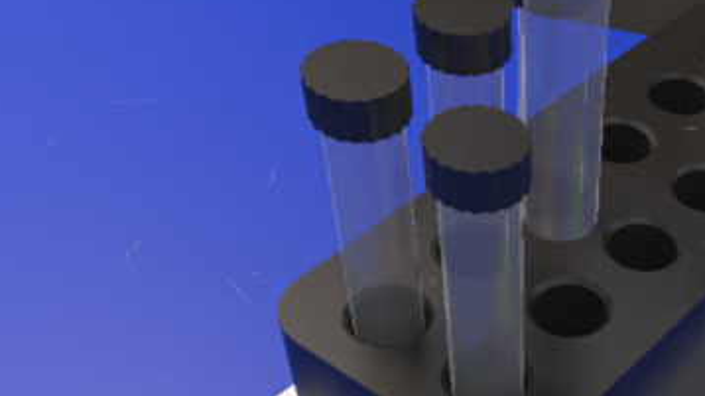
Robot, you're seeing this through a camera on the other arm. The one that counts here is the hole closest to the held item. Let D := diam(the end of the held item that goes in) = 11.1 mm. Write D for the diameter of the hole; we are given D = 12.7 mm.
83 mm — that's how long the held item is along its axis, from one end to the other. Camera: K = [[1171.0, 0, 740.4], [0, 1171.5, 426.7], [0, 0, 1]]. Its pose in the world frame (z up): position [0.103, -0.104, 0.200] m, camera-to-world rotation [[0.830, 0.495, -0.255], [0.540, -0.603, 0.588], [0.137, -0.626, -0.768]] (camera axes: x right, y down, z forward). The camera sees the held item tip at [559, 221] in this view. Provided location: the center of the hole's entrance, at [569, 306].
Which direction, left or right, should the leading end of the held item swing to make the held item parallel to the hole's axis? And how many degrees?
0 deg

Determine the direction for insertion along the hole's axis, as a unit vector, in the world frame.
[0.00, 0.00, -1.00]

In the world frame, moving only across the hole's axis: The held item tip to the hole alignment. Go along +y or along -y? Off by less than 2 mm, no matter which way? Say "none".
+y

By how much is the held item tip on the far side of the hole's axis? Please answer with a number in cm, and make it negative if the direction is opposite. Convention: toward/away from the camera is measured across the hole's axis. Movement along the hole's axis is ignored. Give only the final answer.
-0.36

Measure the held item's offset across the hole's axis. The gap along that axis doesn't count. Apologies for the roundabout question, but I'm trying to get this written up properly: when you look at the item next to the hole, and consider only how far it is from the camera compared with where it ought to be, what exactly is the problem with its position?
It's too close to the camera

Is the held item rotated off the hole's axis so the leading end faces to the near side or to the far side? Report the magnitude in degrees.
7 deg to the near side
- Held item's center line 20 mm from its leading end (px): [563, 102]
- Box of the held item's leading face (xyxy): [526, 202, 592, 241]
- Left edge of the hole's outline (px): [531, 304]
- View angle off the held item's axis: 55 deg
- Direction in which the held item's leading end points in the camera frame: [-0.13, 0.71, 0.69]
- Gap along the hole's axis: 2.18 cm
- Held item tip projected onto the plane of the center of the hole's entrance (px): [557, 321]
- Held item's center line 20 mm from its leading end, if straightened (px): [562, 111]
